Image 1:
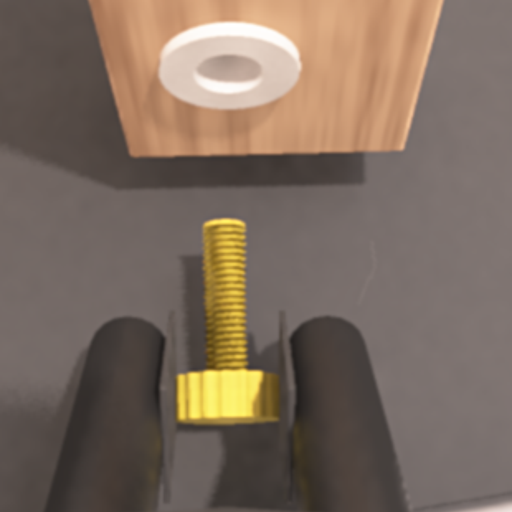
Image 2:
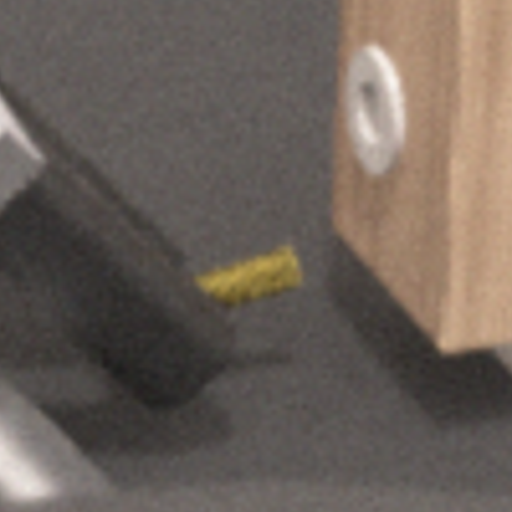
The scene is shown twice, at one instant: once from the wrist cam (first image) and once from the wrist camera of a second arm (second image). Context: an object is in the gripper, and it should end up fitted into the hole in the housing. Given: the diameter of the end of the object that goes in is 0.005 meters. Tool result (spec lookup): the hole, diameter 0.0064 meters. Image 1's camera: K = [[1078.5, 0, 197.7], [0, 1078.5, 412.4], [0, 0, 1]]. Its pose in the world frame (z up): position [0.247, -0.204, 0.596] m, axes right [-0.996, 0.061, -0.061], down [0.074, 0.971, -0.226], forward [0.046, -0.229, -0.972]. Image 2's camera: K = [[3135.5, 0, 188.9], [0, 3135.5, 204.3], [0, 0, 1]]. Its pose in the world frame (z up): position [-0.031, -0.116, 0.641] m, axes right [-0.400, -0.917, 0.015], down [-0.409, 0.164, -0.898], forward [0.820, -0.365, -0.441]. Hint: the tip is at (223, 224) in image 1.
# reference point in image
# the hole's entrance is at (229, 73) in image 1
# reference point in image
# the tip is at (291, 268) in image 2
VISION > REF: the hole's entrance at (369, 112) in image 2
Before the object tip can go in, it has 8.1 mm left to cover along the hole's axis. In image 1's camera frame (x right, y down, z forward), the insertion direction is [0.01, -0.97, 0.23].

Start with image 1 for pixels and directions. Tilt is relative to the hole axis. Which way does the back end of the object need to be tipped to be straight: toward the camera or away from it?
The back end needs to be tipped toward the camera.
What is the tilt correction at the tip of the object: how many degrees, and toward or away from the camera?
8.8° away from the camera
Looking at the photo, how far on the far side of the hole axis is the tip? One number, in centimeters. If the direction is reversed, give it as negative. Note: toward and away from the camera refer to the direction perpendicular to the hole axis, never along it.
1.8
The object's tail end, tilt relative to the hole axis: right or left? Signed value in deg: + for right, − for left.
1.0
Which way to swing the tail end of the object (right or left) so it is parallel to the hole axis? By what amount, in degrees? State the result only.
1.0° left
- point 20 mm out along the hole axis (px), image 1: (229, 264)
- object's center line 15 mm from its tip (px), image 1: (226, 355)
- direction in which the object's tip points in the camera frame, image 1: [-0.02, -1.00, 0.07]
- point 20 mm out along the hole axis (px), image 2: (197, 136)
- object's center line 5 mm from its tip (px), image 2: (250, 280)
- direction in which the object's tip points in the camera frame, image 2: [0.93, -0.28, 0.25]
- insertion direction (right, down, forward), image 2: [0.94, -0.14, 0.31]
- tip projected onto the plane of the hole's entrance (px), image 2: (359, 257)
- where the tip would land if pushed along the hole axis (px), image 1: (223, 159)
